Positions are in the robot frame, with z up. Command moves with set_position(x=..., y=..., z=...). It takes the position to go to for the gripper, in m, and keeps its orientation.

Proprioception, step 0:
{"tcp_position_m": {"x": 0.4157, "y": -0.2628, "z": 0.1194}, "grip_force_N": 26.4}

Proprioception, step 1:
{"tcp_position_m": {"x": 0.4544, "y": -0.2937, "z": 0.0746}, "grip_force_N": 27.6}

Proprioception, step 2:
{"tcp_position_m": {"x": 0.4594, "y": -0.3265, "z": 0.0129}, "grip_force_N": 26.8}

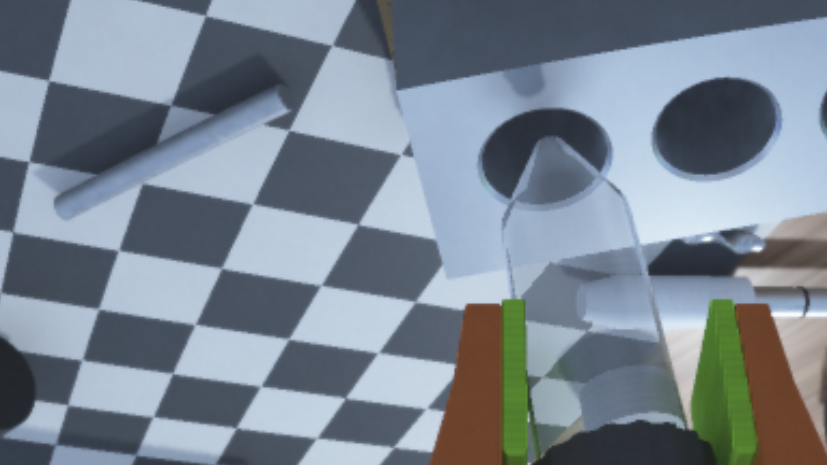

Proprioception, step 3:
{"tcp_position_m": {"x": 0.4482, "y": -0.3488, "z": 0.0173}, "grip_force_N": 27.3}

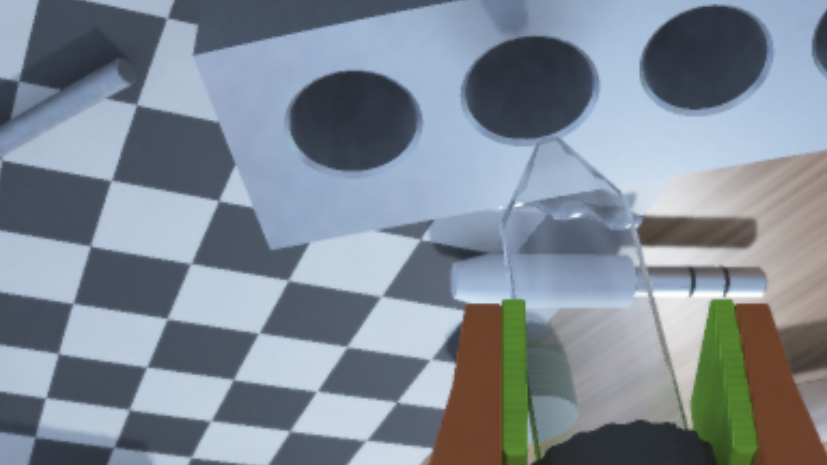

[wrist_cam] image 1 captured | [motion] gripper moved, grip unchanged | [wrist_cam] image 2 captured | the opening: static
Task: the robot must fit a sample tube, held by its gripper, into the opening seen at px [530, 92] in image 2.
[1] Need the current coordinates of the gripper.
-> {"x": 0.4482, "y": -0.3488, "z": 0.0173}

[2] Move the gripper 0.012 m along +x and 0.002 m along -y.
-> set_position(x=0.4602, y=-0.3508, z=0.0173)

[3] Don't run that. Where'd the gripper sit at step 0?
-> {"x": 0.4157, "y": -0.2628, "z": 0.1194}
